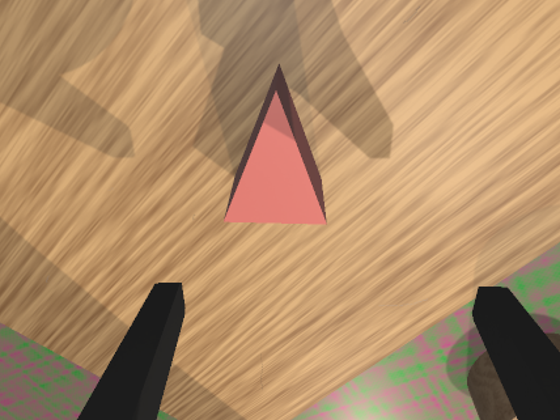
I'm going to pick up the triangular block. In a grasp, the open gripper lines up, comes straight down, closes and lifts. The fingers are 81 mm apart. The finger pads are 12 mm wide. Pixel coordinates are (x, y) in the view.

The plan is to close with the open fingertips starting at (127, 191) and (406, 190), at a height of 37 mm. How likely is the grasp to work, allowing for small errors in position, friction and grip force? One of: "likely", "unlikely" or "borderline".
unlikely
